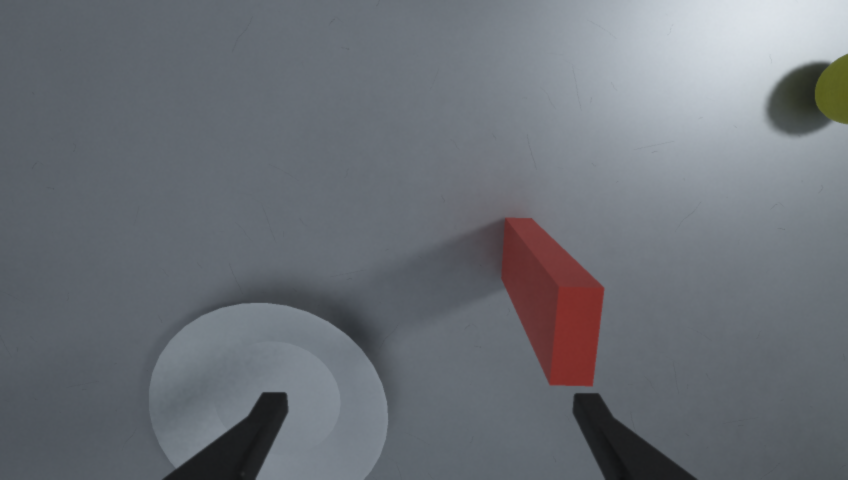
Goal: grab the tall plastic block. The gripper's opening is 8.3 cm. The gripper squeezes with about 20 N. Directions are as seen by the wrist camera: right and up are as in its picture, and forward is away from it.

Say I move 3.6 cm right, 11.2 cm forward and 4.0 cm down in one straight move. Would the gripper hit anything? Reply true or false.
false

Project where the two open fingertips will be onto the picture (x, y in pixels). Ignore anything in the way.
(417, 405) and (575, 405)
